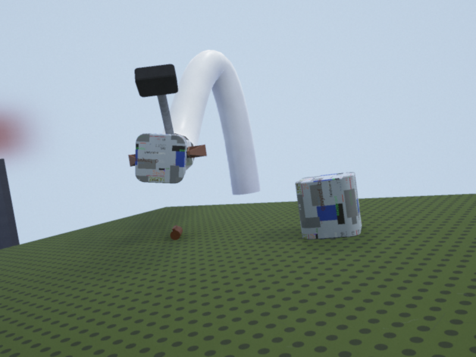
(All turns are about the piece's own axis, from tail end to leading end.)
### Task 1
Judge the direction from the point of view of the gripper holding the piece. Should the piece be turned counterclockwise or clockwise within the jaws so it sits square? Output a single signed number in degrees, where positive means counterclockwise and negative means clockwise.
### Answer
-11
